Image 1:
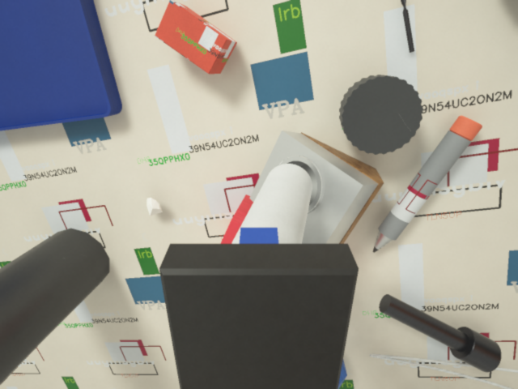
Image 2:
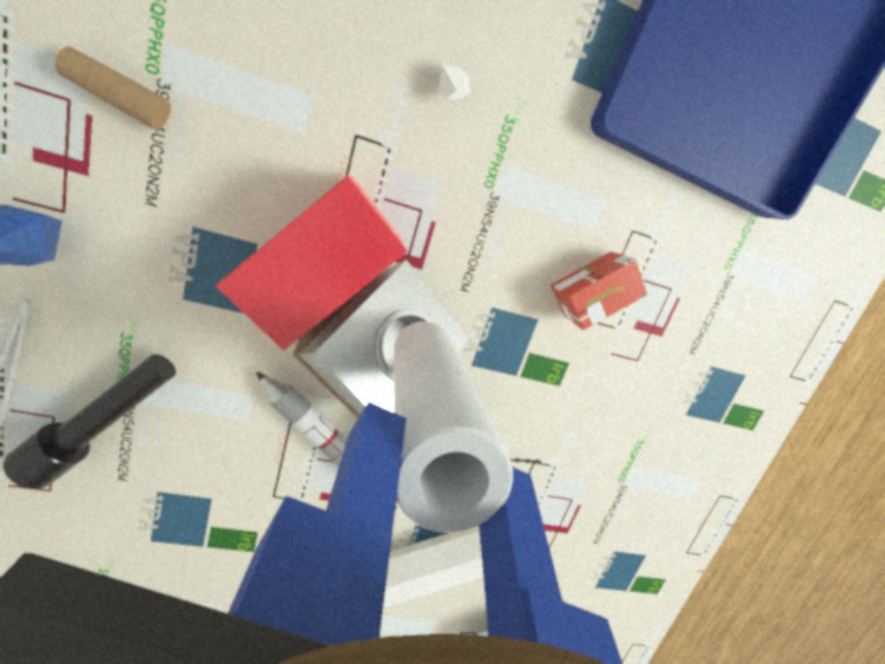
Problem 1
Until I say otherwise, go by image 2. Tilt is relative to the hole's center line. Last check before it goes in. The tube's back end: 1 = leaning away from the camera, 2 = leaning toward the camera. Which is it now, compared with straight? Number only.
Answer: 2
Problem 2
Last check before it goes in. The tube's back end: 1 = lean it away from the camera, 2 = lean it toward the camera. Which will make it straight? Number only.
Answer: 1
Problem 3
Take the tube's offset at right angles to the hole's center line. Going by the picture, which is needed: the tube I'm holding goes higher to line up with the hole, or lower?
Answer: higher
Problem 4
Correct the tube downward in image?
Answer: No
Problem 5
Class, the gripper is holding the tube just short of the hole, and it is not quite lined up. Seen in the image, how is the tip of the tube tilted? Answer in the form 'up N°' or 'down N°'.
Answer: up 17°
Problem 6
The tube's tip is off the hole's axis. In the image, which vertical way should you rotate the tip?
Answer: Down
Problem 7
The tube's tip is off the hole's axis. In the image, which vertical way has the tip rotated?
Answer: Up
